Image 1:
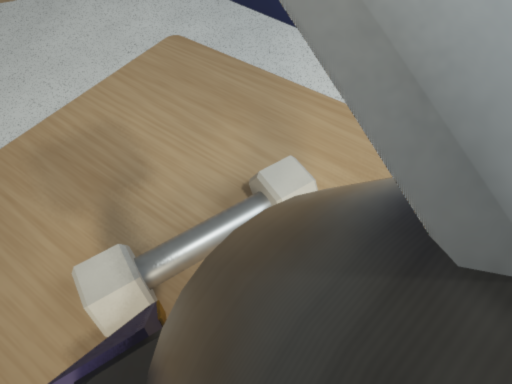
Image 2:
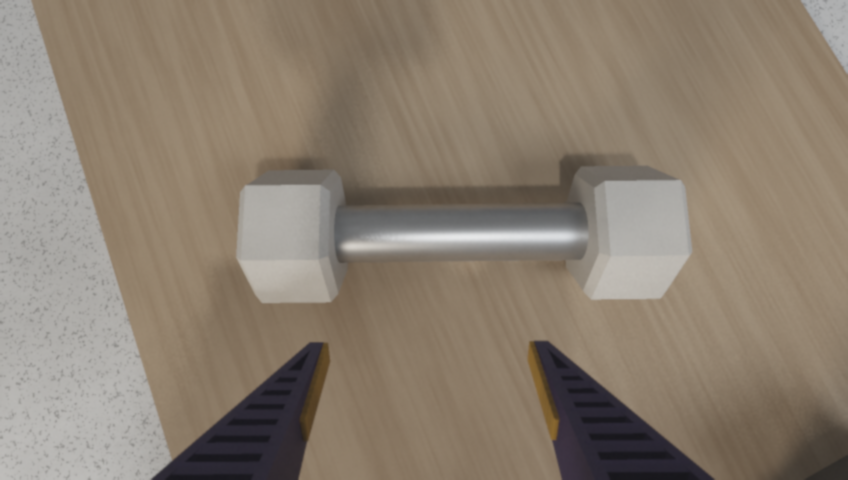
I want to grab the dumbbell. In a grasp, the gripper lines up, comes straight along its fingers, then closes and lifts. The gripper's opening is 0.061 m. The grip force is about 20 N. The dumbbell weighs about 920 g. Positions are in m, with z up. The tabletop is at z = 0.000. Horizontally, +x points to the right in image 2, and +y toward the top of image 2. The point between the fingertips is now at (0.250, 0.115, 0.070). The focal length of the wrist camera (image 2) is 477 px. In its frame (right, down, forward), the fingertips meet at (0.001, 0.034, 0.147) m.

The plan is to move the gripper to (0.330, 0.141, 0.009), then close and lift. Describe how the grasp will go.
It slips out as the fingers close.
